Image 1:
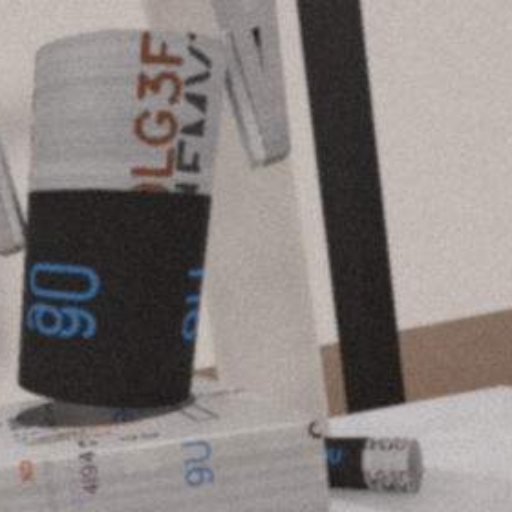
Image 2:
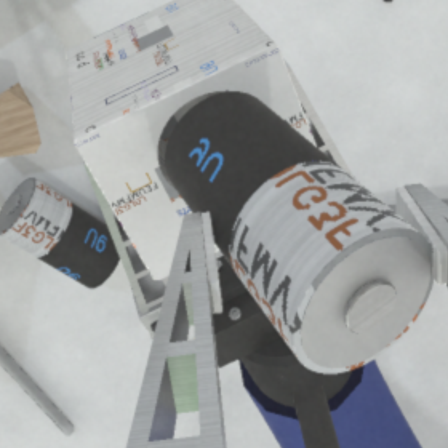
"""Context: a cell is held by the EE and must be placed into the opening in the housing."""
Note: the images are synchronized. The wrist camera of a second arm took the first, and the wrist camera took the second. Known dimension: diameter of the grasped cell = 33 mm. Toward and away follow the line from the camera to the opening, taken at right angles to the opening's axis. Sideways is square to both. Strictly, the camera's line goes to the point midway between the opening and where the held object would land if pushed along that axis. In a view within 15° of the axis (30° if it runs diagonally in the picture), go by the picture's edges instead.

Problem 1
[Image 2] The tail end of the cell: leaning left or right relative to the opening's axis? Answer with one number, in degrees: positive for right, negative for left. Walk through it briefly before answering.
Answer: Tip at (220, 146)
50 mm back along its center line: (332, 266)
If it were straight, that would be at (286, 274)
The difference has a component of 45.8 px right
At about 5.01 px/mm, that's 45.8 / 5.01 = 9.1 mm
Its tail end leans asin(9.1 / 50) = 10° that way, so its tip points left
So: 10
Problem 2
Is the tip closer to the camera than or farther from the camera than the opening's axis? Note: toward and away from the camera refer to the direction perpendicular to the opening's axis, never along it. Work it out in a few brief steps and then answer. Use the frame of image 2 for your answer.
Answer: Image 2: tip at (220, 146), opening at (218, 147)
Image 1: tip at (101, 388), opening at (103, 407)
Let g be the gap along the axis, d the offset away from image 2's camera, and s the offset to the right in image 2
s ≈ 0.6 mm
In image 2 it looks 0.1 mm out along the axis: 0.56 g + 0.83 d = 0.1
In image 1 it looks 3.7 mm out along the axis: 0.98 g - 0.18 d + 0.04 s = 3.7
Solving: g = 3.4 mm, d = -2.1 mm
So: closer
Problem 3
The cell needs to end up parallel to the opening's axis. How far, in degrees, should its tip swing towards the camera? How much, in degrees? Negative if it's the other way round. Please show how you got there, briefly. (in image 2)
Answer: Tip at (220, 146)
50 mm back along its center line: (332, 266)
If it were straight, that would be at (286, 274)
The difference has a component of 18.1 px farther from the camera
At about 3.73 px/mm, that's 18.1 / 3.73 = 4.9 mm
Its tail end leans asin(4.9 / 50) = 6° that way, so its tip points closer to the camera
So: -6
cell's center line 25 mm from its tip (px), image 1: (112, 258)
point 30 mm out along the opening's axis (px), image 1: (83, 251)
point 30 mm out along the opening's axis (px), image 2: (251, 212)
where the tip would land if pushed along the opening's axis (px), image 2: (217, 140)
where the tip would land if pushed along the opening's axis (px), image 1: (103, 405)
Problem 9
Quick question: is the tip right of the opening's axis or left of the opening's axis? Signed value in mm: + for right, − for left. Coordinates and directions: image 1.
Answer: 0.2
